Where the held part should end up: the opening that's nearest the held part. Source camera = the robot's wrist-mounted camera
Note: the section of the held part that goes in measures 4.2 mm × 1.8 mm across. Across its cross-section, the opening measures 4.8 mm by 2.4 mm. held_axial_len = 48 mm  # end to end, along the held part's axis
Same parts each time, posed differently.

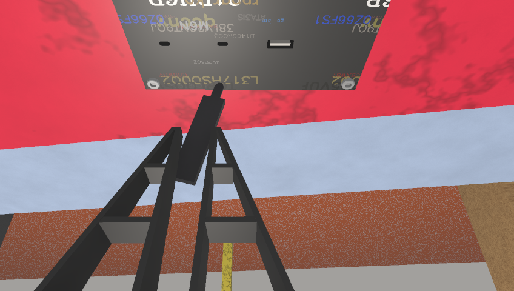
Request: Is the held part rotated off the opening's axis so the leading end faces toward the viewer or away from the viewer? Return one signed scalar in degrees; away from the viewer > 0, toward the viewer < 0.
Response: -2.3

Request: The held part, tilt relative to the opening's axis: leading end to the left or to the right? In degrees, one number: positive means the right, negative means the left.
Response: 13.7

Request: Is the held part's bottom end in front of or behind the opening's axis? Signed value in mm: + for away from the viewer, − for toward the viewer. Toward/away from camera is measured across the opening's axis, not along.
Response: 2

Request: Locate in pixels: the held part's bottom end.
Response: (220,83)

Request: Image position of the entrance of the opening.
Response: (222,43)

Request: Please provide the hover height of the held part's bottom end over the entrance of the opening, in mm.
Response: 23

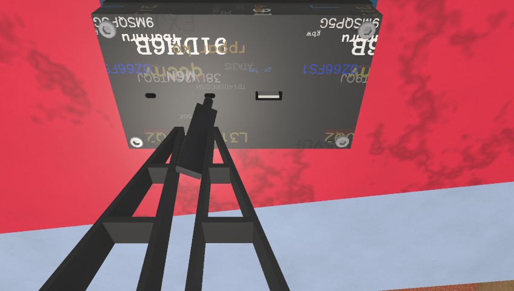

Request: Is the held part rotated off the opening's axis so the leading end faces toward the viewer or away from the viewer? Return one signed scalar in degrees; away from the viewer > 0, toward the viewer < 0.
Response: -3.0

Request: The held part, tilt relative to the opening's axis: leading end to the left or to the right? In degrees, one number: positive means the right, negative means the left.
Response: 2.6

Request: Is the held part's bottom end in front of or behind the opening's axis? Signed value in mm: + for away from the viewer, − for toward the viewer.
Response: 0

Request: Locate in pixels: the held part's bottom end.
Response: (209,98)

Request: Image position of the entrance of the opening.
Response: (209,95)

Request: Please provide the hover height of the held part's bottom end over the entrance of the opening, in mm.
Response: 2

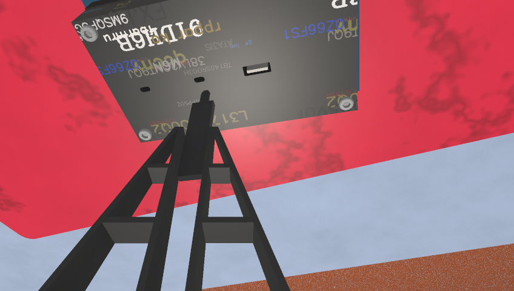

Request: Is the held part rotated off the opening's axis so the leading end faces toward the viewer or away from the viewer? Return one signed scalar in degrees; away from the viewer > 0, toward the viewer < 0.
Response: -5.4

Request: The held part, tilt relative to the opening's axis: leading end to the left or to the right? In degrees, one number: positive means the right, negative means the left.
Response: -2.9

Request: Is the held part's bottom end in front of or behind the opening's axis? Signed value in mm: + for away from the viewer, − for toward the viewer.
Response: 0

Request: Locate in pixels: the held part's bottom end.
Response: (206,91)

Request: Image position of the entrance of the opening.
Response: (199,79)

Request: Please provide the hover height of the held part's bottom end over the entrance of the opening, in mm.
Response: 7

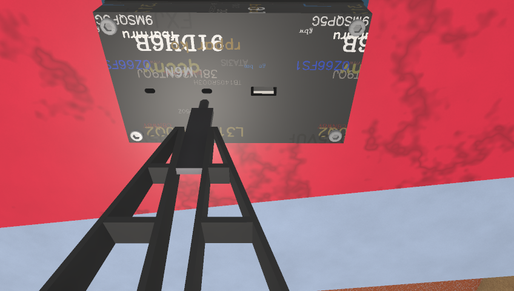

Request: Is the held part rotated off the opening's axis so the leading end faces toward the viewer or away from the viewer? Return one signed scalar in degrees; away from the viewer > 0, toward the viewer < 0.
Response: 0.1

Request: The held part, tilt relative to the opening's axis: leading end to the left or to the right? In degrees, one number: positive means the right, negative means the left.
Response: -0.3

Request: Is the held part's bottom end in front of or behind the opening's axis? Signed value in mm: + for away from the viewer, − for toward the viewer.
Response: 0

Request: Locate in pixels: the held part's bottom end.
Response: (204,100)

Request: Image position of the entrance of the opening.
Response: (206,91)

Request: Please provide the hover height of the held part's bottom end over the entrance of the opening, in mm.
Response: 9

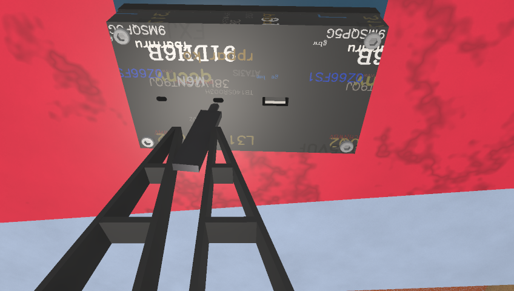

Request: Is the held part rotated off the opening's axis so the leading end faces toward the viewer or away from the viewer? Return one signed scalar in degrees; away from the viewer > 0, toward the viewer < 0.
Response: 3.8

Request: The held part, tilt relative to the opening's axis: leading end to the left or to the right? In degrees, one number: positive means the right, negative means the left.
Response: 6.2

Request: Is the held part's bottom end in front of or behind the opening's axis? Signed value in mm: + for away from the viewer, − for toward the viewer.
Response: -1

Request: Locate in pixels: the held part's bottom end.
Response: (215,104)

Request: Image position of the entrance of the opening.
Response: (218,100)

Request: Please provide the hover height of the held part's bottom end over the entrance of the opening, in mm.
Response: 6

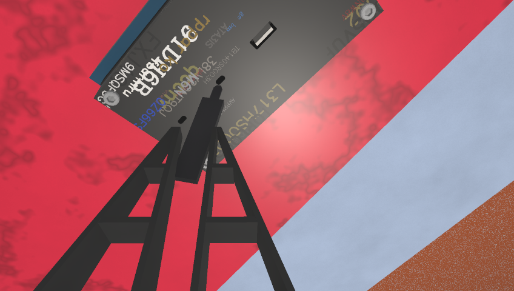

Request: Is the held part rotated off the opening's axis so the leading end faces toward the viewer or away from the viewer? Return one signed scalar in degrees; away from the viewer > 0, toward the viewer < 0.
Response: -19.5

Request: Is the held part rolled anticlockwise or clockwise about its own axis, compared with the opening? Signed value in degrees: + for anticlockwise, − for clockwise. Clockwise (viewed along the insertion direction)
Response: -44.6

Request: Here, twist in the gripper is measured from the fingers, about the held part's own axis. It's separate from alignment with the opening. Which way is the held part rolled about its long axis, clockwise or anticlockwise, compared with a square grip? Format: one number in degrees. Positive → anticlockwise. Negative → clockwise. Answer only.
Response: 1.0

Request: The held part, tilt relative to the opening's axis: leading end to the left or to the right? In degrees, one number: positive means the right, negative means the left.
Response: 20.9

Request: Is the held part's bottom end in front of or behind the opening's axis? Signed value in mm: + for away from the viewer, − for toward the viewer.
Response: 0

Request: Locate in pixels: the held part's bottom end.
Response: (218,86)

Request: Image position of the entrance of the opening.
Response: (220,80)

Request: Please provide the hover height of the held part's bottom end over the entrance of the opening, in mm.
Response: 6

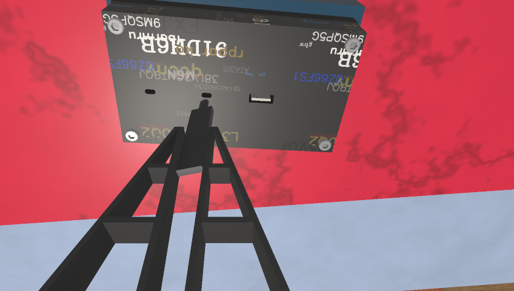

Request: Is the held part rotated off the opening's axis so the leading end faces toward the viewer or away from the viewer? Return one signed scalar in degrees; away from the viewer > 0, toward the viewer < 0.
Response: -2.1

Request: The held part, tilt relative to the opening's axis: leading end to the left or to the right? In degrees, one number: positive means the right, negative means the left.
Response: 1.7

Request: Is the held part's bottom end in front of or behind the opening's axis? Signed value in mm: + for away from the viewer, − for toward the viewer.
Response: -3

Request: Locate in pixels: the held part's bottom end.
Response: (204,100)

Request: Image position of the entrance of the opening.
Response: (206,95)

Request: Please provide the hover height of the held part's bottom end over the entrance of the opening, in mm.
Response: 12

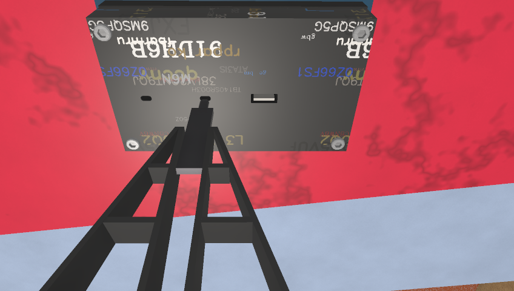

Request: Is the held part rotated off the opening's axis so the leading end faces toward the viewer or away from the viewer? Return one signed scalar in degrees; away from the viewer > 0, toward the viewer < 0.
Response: 0.0

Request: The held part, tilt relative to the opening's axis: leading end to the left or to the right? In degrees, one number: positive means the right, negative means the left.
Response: 0.0

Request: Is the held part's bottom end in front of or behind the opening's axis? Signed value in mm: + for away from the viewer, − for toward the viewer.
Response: 0

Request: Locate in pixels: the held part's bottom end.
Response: (204,100)

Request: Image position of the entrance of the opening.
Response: (205,98)

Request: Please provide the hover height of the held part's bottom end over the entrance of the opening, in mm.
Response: 2
